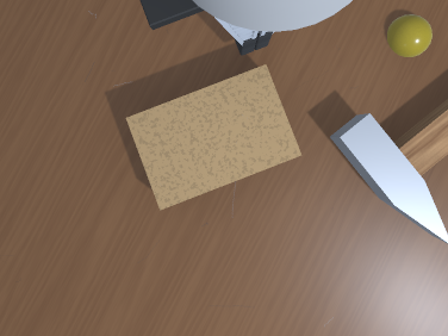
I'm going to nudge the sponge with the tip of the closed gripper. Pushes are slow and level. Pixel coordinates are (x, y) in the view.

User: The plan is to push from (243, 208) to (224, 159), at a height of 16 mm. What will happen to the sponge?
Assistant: It slides along with almost no turn.
